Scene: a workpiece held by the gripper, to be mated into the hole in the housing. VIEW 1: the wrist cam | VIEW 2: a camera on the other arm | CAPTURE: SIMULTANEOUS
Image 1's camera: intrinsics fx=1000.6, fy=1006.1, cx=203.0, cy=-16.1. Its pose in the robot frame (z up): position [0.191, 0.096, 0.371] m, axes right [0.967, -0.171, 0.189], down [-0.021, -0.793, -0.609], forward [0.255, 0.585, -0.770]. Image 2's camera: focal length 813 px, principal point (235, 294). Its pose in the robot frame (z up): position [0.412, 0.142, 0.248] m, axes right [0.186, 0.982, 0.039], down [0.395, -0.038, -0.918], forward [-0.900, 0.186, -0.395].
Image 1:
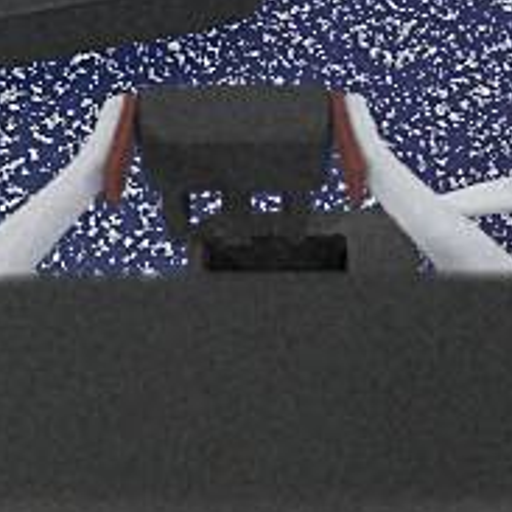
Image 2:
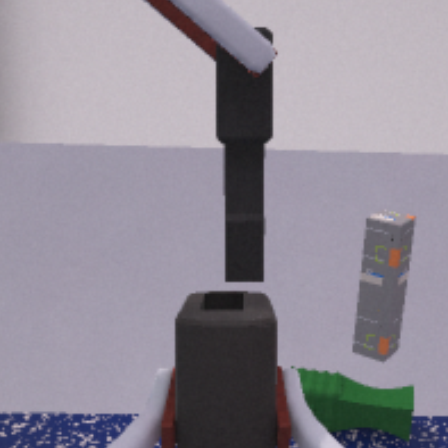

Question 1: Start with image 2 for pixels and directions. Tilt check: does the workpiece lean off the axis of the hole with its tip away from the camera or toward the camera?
Away
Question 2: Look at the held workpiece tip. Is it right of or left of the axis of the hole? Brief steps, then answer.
Tip at (243, 272), hole at (223, 300)
Gap along the axis ≈ 5.4 mm
Pushed straight in, it lands at (243, 296)
Its miss has a component of 20.1 px right
Scale that way ≈ 4.65 px/mm
Offset = 20.1 / 4.65 = 4.3 mm
=> Right
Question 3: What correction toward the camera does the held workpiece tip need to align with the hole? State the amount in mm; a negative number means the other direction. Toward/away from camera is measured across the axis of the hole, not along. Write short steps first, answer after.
Image 2: tip at (243, 272), hole at (223, 300)
Image 1: tip at (237, 226), hole at (274, 255)
Let g be the gap along the axis, d the offset away from image 2's camera, and s the offset to the right in image 2
s ≈ 4.3 mm
In image 2 it looks 6.2 mm out along the axis: 0.99 g + 0.12 d = 6.2
In image 1 it looks -6.8 mm across the axis (right is positive): -1.0 d + 0.09 s = -6.8
Solving: g = 5.4 mm, d = 7.2 mm
=> 7.2
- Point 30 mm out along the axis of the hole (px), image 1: (266, 194)
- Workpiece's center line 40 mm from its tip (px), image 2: (242, 84)
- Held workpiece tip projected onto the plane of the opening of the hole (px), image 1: (239, 236)
